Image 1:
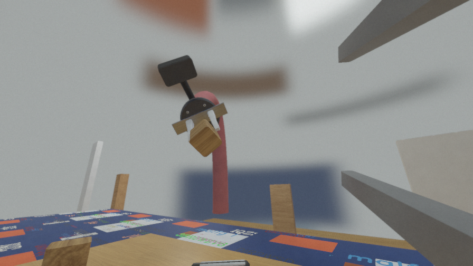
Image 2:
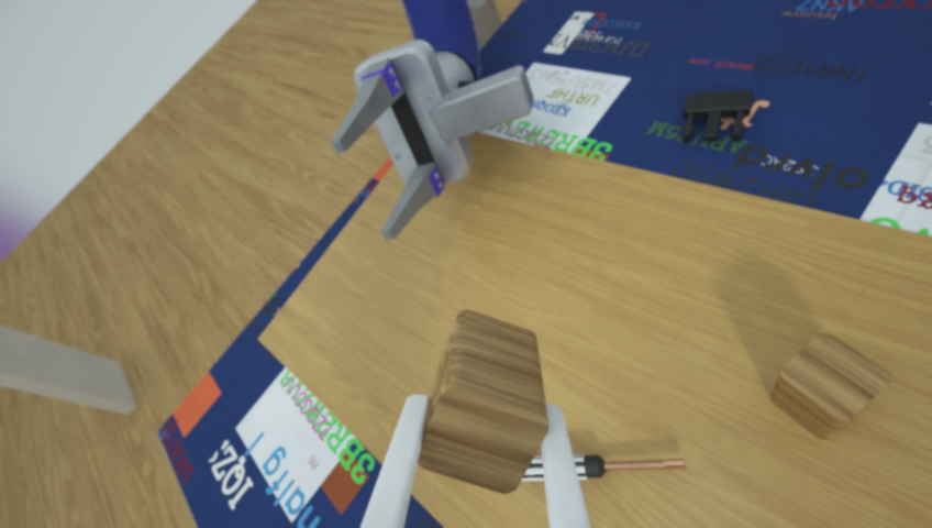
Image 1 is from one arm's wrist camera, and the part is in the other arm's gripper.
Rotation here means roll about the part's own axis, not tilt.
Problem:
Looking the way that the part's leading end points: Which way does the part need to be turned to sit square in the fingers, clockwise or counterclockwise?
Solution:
counterclockwise
